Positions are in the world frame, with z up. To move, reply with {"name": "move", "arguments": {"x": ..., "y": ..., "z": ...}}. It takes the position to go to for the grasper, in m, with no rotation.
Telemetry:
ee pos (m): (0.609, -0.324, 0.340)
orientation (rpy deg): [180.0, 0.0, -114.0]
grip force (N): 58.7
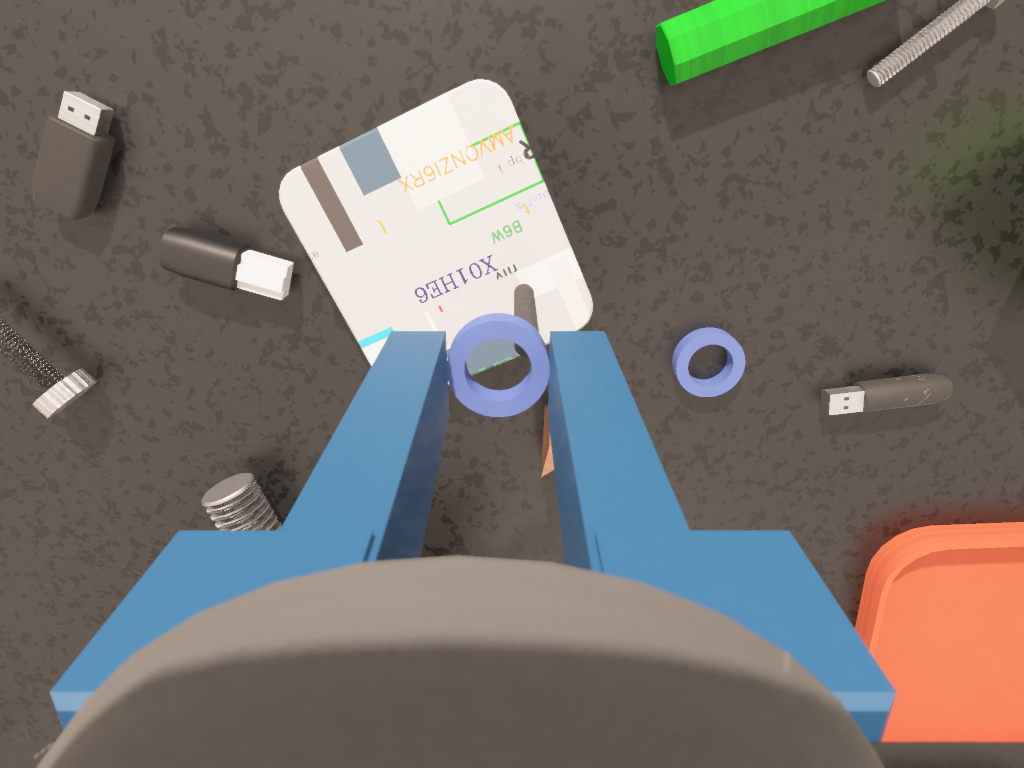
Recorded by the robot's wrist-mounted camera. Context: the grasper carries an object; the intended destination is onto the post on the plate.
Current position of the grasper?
(0.609, -0.324, 0.340)
